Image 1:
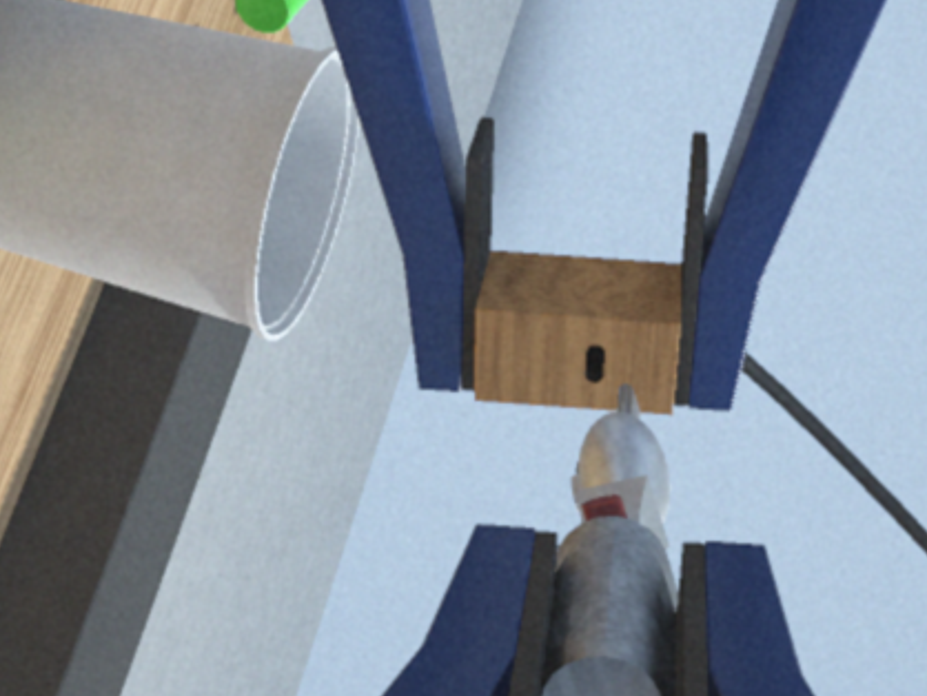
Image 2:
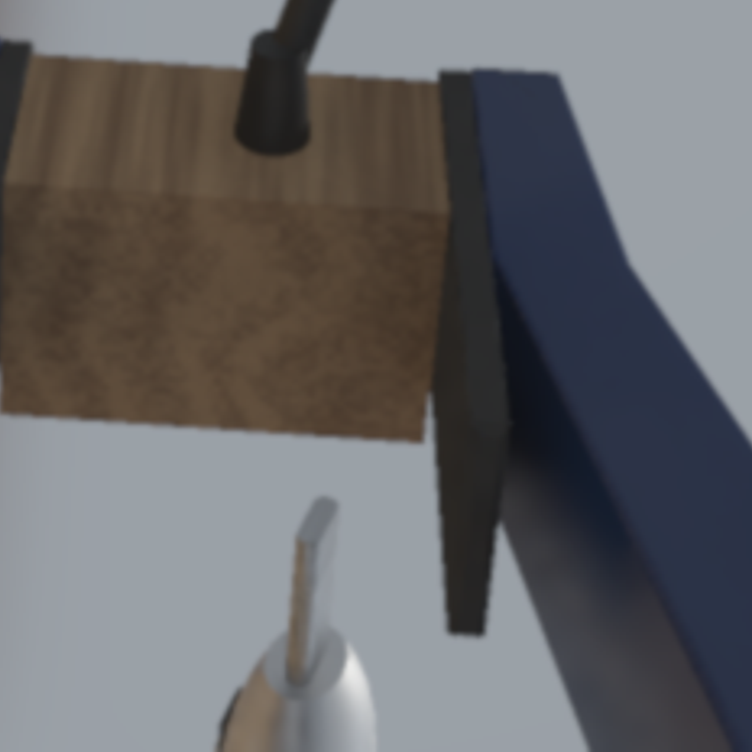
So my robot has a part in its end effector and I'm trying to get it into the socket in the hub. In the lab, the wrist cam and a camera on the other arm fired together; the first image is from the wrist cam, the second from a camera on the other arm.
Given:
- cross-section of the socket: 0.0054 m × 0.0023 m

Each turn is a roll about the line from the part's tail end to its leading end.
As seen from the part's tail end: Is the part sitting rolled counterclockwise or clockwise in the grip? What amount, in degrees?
counterclockwise, 19.0°
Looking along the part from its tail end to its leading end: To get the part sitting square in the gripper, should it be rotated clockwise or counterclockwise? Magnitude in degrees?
clockwise, 19.0°
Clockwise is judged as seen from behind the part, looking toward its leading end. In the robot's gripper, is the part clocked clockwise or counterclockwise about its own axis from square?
counterclockwise
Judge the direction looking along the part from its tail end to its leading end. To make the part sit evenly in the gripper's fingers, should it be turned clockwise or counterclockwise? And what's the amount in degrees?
clockwise, 19.0°
